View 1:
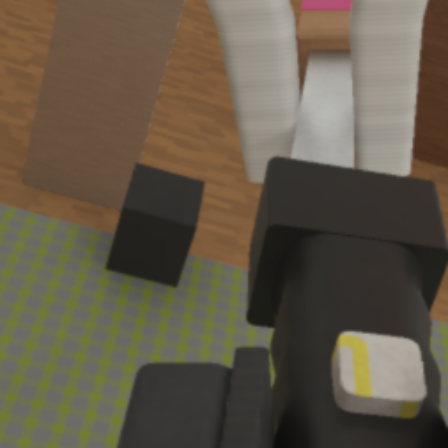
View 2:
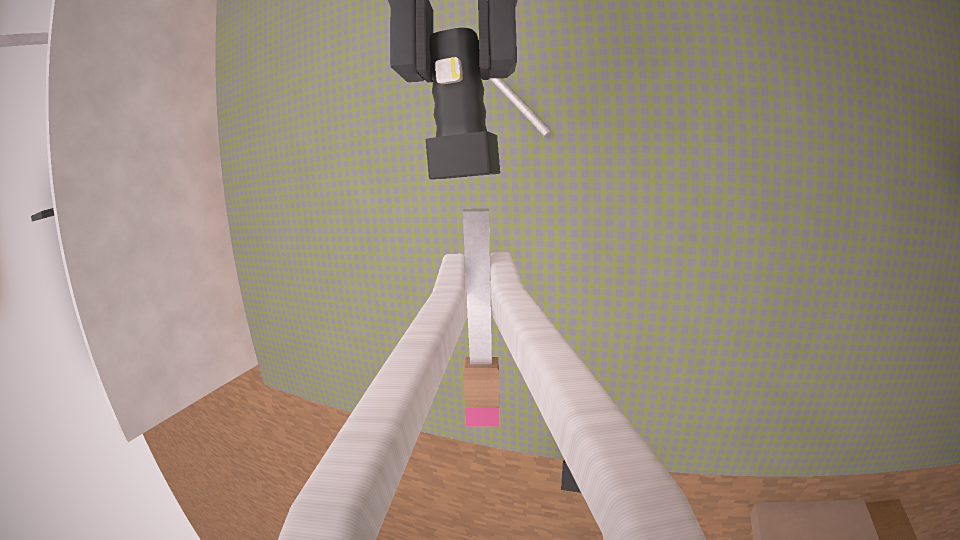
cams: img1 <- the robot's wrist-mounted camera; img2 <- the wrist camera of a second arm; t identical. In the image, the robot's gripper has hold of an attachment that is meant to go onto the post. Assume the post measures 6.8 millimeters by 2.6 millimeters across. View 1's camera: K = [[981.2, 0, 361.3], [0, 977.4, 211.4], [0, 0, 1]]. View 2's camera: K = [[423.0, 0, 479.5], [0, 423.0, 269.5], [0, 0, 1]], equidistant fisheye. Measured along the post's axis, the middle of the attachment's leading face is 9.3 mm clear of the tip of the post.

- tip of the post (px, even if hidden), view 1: (320, 185)
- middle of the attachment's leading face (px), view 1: (341, 216)
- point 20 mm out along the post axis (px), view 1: (312, 275)
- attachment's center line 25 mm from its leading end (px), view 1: (356, 418)
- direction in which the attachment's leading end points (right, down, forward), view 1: [-0.06, -0.61, 0.79]
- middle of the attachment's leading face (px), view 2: (465, 176)
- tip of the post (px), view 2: (475, 210)
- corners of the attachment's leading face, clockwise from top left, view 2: (427, 179), (490, 173), (501, 173), (444, 179)
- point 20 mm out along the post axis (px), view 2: (473, 134)
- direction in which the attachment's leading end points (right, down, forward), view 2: [0.08, 0.98, 0.20]
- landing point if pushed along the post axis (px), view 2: (466, 210)
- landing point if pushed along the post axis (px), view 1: (343, 179)

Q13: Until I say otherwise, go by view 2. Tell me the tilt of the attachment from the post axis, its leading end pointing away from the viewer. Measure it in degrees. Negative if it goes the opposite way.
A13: -13.3

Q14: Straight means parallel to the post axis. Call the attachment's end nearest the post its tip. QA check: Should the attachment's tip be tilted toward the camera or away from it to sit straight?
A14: The tip should be tilted 13.3° away from the camera.

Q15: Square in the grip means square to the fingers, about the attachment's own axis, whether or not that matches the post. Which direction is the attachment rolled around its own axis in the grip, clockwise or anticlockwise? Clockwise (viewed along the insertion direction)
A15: clockwise

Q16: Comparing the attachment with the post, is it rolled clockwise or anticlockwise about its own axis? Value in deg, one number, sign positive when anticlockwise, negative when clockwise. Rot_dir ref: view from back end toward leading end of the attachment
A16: -12.9

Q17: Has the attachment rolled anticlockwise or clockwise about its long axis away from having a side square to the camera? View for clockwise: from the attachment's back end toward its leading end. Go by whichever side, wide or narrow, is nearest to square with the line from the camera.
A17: clockwise

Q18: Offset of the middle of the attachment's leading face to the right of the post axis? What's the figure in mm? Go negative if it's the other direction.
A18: -2.4

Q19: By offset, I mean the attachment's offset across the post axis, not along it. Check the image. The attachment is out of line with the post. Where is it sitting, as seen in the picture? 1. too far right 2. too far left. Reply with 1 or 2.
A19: 2

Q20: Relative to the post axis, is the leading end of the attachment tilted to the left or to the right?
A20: right

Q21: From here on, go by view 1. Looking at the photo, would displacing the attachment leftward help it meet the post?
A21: Yes

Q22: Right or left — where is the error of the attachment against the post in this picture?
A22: Right
